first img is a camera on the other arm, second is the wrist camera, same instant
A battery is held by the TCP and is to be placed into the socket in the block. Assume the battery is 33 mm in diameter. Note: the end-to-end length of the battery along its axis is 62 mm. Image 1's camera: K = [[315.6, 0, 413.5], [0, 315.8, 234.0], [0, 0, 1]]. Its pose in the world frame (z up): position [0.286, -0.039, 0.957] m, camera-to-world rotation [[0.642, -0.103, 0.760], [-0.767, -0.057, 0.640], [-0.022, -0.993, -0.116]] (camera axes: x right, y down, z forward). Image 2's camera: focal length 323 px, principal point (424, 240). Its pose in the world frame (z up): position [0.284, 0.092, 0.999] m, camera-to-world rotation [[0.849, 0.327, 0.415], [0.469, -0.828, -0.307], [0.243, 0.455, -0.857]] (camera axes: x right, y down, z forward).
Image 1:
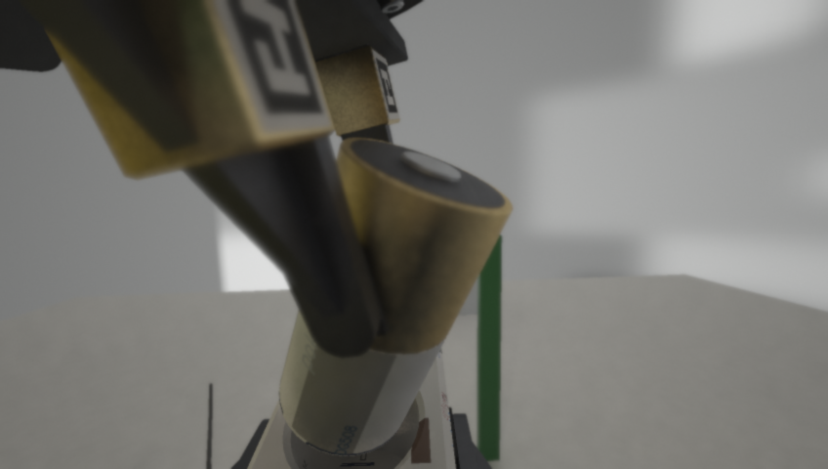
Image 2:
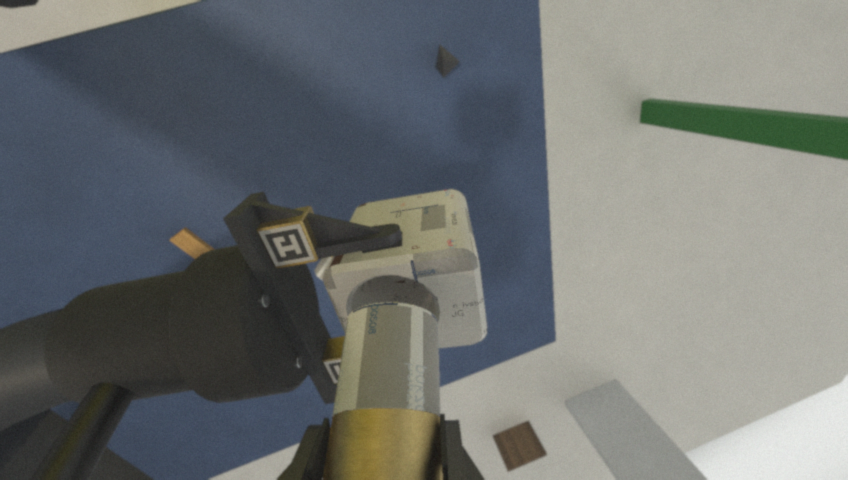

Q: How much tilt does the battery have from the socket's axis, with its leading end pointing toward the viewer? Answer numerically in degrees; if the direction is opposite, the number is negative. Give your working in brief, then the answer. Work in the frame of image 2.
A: If it were straight, the battery would be seen about 45° from end-on
It's seen about 66° from end-on
Its tail end leans 66 - 45 = 21° away from the viewer, so its leading end points toward the viewer
=> 21
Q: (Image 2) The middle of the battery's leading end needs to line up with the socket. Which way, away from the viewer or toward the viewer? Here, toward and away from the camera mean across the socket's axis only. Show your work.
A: Image 2: leading end at (392, 322), socket at (393, 312)
Image 1: leading end at (346, 388), socket at (356, 413)
Let g be the gap along the axis, d the offset away from image 2's camera, and s the offset to the right in image 2
s ≈ 0.5 mm
In image 2 it looks 3.6 mm out along the axis: 0.69 g + 0.73 d = 3.6
In image 1 it looks 6.2 mm out along the axis: 0.64 g - 0.46 d + 0.62 s = 6.2
Solving: g = 7.6 mm, d = -2.2 mm
=> away
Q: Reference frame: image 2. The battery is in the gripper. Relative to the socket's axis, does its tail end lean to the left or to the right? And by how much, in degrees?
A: right, 5°
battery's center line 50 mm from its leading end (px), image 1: (410, 221)
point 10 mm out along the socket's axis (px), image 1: (352, 386)
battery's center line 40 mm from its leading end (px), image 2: (385, 452)
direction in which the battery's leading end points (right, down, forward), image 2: [0.00, -0.79, 0.62]
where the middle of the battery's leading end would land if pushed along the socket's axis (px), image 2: (395, 308)
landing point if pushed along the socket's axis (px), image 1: (349, 409)
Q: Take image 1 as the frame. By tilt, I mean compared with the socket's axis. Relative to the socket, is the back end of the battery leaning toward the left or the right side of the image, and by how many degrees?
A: Toward the right side, 20 degrees
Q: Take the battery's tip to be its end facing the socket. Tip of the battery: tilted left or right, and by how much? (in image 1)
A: Left by 20°
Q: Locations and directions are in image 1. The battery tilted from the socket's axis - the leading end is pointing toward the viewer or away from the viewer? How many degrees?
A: away, 9°
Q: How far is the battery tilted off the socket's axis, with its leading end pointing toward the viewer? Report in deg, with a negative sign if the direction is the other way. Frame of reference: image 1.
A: -9
